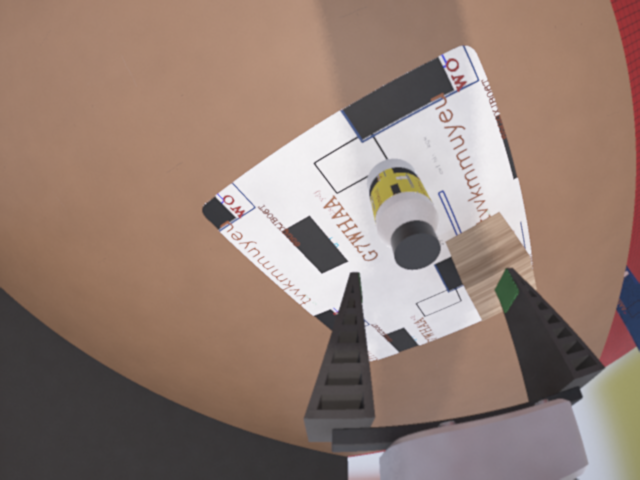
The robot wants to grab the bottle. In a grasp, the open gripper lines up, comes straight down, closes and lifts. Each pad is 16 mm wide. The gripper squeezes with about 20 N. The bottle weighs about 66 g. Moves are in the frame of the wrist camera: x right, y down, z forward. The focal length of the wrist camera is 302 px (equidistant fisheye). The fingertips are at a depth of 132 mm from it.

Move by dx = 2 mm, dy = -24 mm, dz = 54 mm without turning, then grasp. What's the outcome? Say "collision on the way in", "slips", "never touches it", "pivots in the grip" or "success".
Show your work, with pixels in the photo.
Open fingertips: (350, 233) and (457, 233)
Their height above the table: 59 mm
Way in: clear.
The fingers overlap it by 24 mm from their tips.
Width at the pads: 38 mm
Once gripped, the pads press on it about 30° from head-on.
Weight: about 66 g
Center of mass: (402, 207), 5 mm horizontally from the middle of where it's gripped
The pads can hold that.
Answer: success

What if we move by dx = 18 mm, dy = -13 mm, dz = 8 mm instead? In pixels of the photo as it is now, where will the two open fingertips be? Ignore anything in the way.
(394, 253) and (518, 251)

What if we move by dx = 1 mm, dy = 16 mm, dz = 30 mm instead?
(353, 304) and (473, 299)

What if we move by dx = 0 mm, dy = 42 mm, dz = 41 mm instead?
(348, 343) and (459, 336)

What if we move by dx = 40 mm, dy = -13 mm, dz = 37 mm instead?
(418, 251) and (517, 249)
